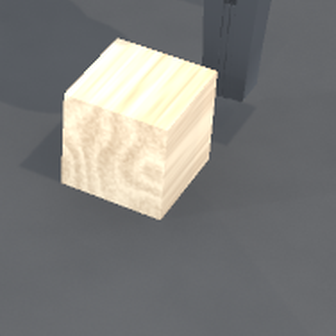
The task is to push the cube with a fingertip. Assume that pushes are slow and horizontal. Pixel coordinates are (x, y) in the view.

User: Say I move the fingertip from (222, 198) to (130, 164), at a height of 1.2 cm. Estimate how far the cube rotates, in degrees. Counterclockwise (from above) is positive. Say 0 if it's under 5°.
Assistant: -25
